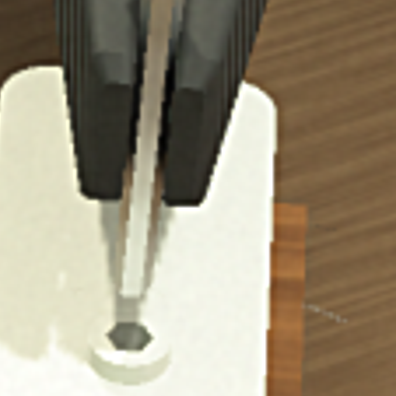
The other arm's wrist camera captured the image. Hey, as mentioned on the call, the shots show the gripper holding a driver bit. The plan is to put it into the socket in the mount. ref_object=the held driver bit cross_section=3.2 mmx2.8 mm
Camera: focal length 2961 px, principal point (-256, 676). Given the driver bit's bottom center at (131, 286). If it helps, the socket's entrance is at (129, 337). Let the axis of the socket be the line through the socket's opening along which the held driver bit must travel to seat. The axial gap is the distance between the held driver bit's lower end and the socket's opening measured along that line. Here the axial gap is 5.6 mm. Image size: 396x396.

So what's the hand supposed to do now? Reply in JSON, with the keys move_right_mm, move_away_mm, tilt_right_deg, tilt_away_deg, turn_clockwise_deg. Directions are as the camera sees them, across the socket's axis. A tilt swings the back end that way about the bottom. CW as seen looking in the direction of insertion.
{"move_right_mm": 0.3, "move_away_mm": 0.0, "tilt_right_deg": 0, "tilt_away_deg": 0, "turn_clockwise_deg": 0}
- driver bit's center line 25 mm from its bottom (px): (158, 39)
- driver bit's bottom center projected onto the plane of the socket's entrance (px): (126, 336)
